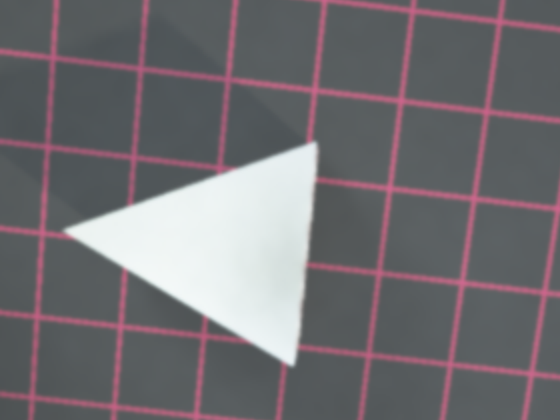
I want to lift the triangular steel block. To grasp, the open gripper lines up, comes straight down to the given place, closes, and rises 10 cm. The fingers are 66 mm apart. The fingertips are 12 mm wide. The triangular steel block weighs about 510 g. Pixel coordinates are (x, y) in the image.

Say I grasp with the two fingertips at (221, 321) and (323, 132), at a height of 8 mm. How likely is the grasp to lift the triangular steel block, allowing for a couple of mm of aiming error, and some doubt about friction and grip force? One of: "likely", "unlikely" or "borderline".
likely
